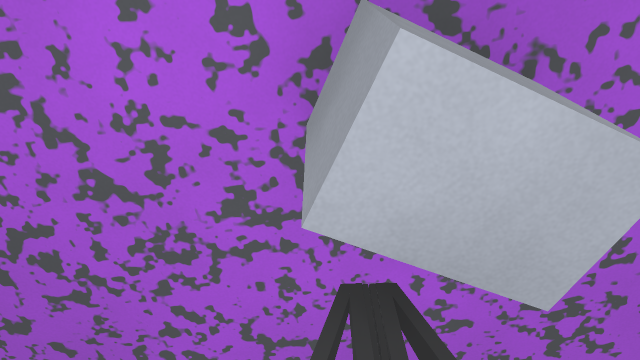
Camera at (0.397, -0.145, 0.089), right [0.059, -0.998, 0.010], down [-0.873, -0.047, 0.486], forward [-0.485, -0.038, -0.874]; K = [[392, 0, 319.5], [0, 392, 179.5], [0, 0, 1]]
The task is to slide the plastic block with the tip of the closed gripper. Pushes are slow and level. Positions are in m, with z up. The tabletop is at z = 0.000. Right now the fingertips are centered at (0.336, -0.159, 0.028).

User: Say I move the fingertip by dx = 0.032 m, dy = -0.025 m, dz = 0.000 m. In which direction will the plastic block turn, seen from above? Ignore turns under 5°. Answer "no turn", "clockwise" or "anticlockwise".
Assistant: anticlockwise

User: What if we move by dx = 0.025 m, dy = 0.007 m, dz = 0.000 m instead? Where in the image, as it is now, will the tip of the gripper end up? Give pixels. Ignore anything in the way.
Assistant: (347, 185)

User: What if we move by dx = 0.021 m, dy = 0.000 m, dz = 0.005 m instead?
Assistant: (385, 222)
